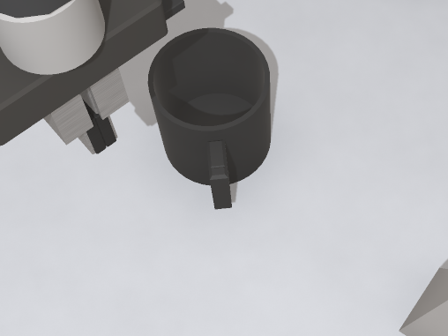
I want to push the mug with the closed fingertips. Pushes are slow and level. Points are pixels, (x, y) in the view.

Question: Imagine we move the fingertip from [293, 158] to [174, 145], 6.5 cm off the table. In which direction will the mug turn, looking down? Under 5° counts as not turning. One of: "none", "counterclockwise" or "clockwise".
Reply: clockwise
